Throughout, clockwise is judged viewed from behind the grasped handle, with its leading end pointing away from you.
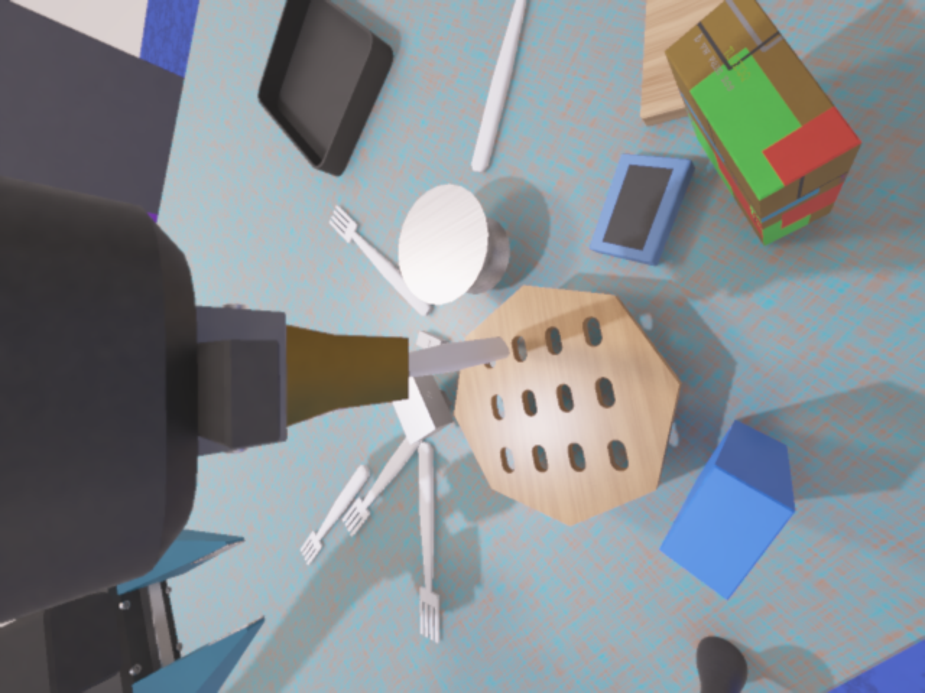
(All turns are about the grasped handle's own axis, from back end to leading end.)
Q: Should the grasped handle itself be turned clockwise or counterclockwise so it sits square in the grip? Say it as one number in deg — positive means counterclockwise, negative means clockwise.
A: -29

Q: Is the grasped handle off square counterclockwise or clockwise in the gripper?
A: counterclockwise
